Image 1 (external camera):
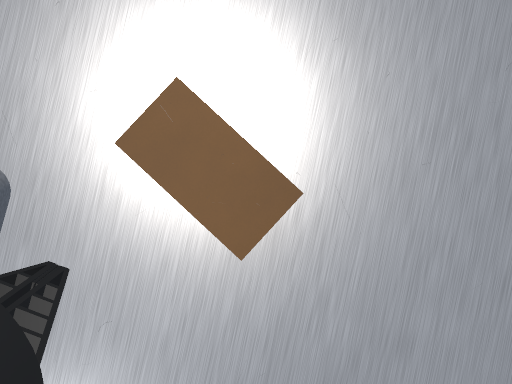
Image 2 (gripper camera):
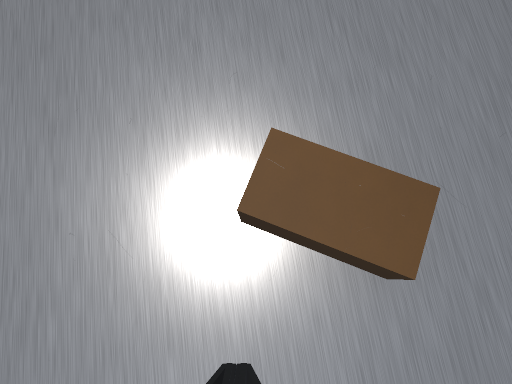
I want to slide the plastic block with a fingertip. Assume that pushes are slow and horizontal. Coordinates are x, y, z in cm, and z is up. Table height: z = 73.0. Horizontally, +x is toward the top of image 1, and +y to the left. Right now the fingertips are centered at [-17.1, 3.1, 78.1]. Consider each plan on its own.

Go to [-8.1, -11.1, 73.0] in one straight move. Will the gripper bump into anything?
Yes.

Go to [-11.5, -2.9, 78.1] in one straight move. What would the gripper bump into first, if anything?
Nothing

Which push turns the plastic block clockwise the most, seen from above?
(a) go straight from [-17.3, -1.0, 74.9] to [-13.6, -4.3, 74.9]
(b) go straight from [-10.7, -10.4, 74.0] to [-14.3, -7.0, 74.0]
(b)

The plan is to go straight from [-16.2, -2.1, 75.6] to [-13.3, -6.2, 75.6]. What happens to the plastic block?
It slides, and turns counterclockwise by about 40° (seen from above).

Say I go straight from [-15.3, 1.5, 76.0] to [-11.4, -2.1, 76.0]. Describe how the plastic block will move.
It slides, and turns clockwise by about 20° (seen from above).

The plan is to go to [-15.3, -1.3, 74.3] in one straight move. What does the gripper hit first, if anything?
Nothing

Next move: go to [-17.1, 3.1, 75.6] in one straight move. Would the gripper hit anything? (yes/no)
no

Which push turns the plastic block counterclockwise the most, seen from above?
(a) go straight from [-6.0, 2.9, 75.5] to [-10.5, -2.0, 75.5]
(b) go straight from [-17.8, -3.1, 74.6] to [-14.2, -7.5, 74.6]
(b)
